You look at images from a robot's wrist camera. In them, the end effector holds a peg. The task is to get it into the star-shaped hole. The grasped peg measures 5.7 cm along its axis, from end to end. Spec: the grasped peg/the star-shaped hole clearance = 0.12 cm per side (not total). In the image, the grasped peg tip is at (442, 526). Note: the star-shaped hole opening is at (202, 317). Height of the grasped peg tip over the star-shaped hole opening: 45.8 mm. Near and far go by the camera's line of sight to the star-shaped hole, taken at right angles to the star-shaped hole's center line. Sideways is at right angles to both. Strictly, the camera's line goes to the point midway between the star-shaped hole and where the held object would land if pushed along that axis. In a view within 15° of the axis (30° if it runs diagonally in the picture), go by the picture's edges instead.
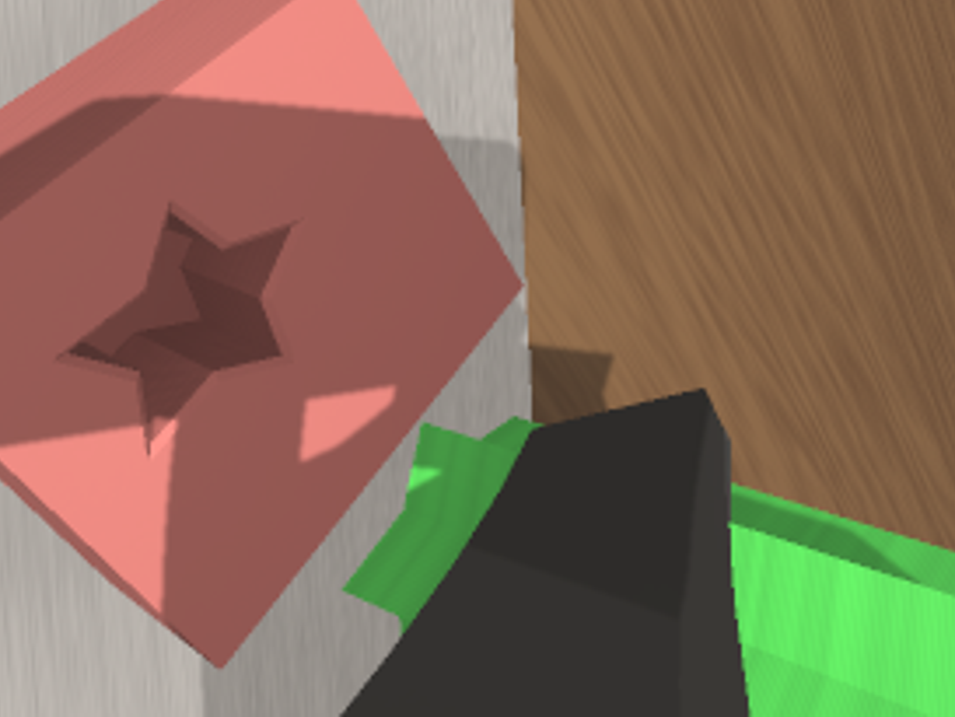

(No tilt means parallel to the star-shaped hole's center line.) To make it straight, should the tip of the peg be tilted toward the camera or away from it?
The tip should be tilted 4° away from the camera.
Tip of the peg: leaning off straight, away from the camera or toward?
Toward
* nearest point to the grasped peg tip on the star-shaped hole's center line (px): (433, 421)
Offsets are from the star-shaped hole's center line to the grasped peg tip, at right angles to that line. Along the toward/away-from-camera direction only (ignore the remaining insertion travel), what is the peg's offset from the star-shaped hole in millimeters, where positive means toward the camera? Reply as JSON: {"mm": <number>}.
{"mm": -8.7}
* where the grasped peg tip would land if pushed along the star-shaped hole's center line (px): (211, 403)
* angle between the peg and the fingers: 63°
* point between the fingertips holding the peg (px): (683, 523)
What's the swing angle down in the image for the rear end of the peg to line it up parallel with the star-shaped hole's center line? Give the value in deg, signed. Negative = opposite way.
+4
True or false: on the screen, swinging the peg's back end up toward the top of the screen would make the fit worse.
True
